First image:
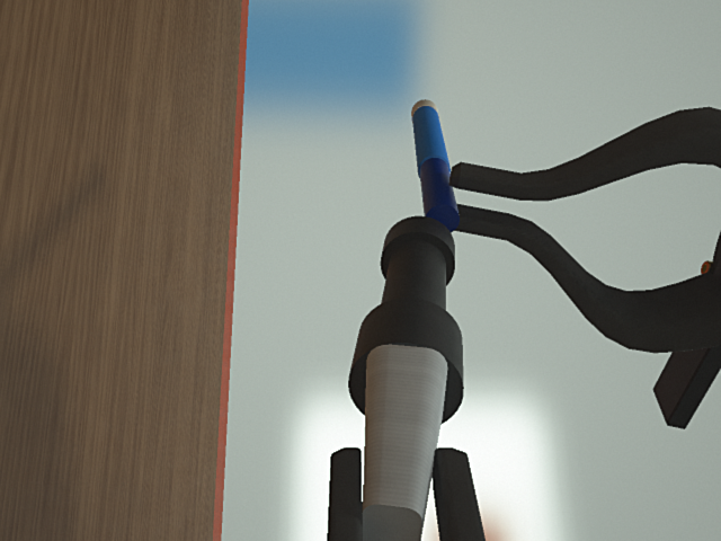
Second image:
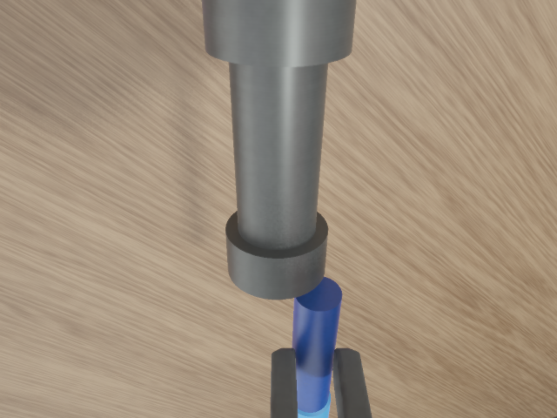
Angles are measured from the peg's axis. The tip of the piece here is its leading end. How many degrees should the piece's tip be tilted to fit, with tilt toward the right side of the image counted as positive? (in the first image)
-5°
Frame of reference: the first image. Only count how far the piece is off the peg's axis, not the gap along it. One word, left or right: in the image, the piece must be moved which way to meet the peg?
right
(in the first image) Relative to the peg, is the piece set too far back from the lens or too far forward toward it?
Too far back from the lens, 6 mm.
